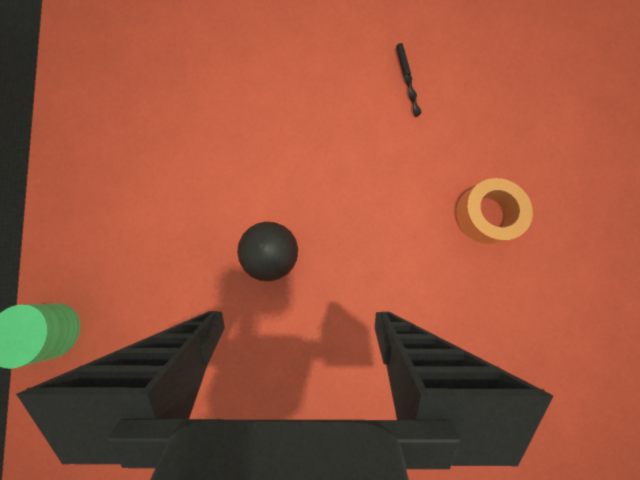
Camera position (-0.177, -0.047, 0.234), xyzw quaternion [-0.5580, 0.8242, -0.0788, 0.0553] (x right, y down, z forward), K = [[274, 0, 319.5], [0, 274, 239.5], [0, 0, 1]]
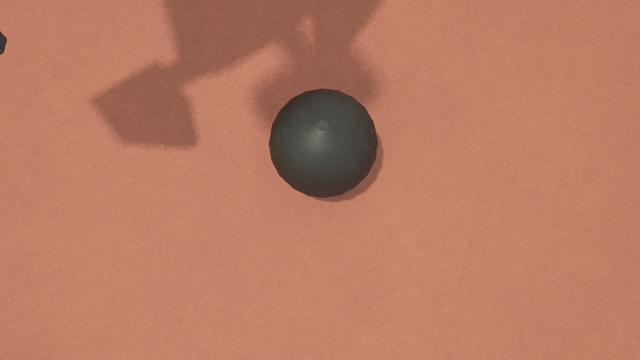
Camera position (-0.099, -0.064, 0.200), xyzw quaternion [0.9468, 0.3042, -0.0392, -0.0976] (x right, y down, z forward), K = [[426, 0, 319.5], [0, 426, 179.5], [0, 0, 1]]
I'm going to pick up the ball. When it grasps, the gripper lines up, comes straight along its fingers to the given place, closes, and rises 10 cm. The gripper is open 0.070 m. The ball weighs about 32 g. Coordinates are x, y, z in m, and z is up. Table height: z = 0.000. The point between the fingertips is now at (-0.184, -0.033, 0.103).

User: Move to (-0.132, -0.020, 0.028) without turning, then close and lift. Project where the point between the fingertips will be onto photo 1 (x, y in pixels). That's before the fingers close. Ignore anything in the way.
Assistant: (266, 251)

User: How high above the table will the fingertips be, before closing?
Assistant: 0.028 m

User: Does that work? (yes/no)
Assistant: yes

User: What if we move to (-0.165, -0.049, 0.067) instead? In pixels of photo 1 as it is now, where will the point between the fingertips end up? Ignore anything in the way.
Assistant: (316, 274)
